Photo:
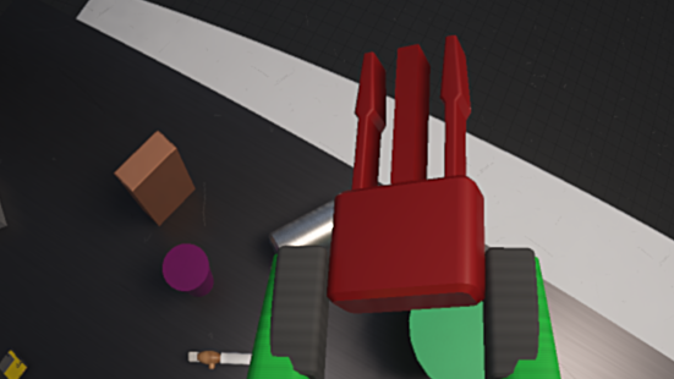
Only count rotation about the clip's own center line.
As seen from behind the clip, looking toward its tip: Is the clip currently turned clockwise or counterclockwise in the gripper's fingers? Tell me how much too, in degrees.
counterclockwise, 19.7°

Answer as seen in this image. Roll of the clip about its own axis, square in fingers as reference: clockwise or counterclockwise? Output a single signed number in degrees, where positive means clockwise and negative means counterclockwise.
-19.7

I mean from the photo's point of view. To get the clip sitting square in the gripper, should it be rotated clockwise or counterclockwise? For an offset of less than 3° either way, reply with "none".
clockwise
